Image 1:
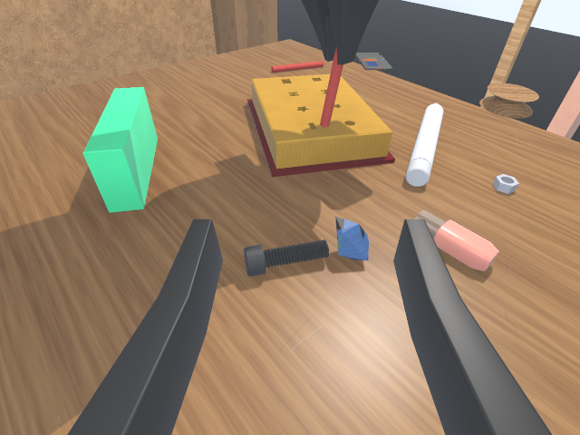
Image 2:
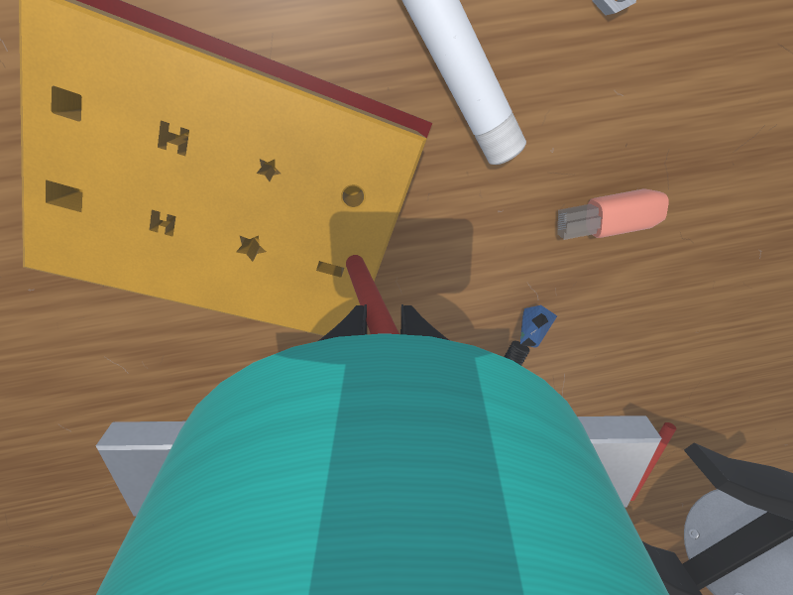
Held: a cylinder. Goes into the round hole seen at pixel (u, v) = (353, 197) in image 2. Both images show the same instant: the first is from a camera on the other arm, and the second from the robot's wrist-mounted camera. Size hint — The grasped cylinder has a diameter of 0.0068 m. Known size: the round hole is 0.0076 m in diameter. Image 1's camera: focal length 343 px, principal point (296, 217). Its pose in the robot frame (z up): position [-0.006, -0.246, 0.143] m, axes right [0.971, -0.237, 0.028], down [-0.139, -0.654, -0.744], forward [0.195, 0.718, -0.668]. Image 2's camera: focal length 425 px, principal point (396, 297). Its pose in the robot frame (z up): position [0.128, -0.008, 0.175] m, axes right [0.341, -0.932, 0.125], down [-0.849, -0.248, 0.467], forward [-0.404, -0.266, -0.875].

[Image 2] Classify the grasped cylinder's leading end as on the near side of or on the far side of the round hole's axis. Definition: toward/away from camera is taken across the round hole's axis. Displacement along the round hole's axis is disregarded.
far side

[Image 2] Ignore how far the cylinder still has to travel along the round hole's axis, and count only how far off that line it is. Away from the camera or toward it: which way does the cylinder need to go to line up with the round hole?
toward

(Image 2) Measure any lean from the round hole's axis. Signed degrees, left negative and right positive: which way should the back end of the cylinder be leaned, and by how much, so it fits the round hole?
-6°

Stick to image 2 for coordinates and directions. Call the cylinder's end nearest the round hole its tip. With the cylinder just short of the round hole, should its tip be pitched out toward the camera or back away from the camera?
Out toward the camera
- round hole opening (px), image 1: (349, 122)
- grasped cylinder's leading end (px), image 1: (324, 125)
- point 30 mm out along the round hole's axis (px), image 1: (355, 82)
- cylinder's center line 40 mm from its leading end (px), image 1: (337, 68)
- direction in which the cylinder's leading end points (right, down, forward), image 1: [-0.14, 0.70, 0.70]
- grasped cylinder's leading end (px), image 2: (354, 263)
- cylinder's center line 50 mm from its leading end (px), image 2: (380, 324)
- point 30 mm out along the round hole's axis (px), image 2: (357, 223)
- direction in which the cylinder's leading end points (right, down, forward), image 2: [-0.23, -0.40, 0.89]
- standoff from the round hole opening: 3.9 mm
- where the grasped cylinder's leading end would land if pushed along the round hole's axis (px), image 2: (354, 259)
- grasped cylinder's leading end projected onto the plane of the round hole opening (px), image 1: (324, 130)

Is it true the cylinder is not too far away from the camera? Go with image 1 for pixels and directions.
Yes

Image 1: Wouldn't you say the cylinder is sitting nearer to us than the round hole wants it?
Yes
